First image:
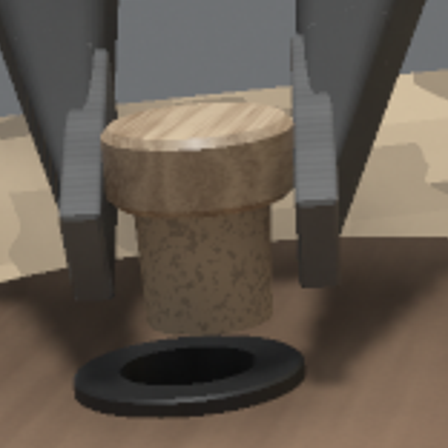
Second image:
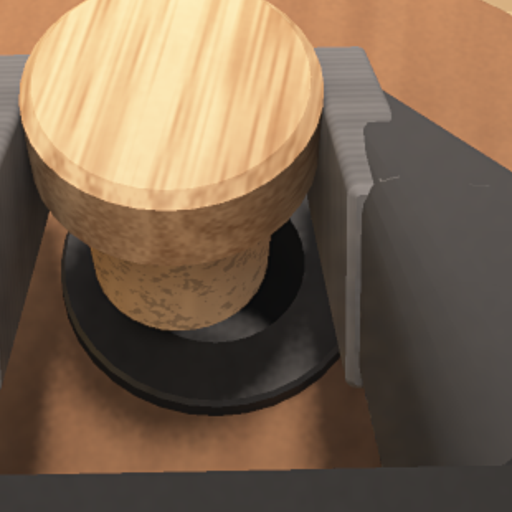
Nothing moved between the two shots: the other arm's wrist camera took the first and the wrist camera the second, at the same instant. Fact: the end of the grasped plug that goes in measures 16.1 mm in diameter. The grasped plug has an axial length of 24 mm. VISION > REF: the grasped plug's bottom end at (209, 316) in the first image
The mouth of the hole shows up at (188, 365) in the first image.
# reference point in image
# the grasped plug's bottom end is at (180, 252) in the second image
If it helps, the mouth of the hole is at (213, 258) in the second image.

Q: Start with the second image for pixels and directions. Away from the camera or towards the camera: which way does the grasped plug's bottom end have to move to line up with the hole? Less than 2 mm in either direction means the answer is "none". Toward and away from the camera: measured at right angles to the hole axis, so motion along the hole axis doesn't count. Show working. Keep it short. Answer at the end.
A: The second image: bottom at (180, 252), hole at (213, 258)
The first image: bottom at (209, 316), hole at (188, 365)
Let g be the gap along the axis, d the offset away from the second image's camera, and s the offset to the right in the second image
s ≈ -2.9 mm
In the second image it looks 0.4 mm out along the axis: 0.5 g + 0.86 d + 0.02 s = 0.4
In the first image it looks 5.6 mm out along the axis: 0.96 g - 0.27 d + 0.02 s = 5.6
Solving: g = 5.2 mm, d = -2.5 mm
Answer: away
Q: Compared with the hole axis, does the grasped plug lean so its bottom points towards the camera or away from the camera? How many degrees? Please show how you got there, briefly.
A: If it were straight, the grasped plug would be seen about 31° from end-on
It's seen about 33° from end-on
Its upper end leans 33 - 31 = 2° away from the camera, so its bottom points towards the camera
Answer: towards, 2°
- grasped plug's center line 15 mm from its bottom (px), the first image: (201, 194)
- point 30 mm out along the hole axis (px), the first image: (165, 114)
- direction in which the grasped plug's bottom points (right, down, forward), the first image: [0.08, 0.89, 0.45]
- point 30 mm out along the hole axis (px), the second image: (216, 48)
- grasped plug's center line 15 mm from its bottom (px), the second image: (174, 147)
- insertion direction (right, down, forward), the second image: [0.01, 0.66, 0.75]
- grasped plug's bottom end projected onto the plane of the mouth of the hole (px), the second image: (181, 282)
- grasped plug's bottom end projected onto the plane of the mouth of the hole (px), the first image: (213, 358)
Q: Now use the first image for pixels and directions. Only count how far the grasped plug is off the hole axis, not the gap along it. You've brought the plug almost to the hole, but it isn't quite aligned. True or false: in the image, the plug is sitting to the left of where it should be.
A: False
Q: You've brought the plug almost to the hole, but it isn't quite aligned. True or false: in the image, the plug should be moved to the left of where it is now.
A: True
